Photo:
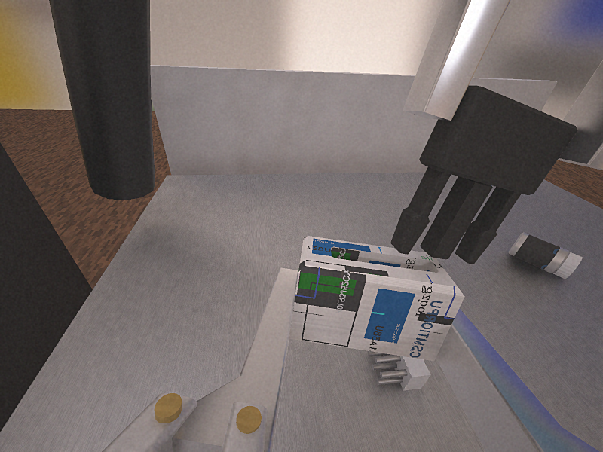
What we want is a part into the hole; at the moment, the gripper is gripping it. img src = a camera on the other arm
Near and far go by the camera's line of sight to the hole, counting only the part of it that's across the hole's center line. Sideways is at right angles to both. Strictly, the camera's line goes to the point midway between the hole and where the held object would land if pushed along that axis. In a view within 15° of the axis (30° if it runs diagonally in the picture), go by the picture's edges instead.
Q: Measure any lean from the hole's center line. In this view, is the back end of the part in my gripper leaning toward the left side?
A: No
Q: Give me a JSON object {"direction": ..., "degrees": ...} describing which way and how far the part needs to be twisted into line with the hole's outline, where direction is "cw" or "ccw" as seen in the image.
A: {"direction": "cw", "degrees": 16}
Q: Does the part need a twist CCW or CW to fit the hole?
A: It needs a 16° twist CW.
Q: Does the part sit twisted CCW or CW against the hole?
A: It sits twisted 16° CCW.
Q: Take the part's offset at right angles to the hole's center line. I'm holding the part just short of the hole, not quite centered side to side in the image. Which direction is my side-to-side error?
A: Rightward.
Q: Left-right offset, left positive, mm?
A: -15 mm
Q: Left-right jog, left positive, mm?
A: 15 mm
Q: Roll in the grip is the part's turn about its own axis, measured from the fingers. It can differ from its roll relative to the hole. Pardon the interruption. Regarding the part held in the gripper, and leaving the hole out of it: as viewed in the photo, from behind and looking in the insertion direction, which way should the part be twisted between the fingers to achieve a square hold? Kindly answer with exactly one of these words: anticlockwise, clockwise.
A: clockwise
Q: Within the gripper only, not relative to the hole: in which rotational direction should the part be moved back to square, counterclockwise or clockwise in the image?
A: Clockwise
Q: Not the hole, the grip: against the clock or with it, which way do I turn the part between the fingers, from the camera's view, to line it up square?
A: with
